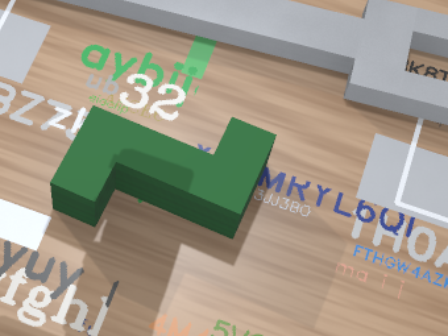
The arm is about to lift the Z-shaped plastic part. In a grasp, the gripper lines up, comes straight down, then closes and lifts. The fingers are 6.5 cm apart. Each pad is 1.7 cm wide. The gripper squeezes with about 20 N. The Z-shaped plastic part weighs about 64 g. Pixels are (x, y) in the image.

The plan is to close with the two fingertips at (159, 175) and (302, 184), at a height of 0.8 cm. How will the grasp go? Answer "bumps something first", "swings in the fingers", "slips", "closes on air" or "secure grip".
bumps something first
